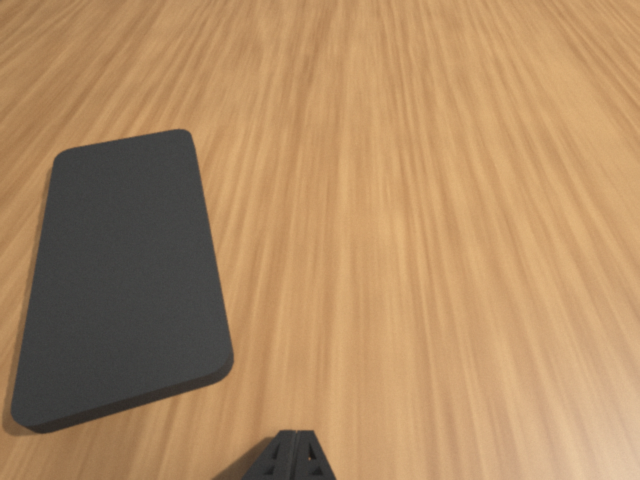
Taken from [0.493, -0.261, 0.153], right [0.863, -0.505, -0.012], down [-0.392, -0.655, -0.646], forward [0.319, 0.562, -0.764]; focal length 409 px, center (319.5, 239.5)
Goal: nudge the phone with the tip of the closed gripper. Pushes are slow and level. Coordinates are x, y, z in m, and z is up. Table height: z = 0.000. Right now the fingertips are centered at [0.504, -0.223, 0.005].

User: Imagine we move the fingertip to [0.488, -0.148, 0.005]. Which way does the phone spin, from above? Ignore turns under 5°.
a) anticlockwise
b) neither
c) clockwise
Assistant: b
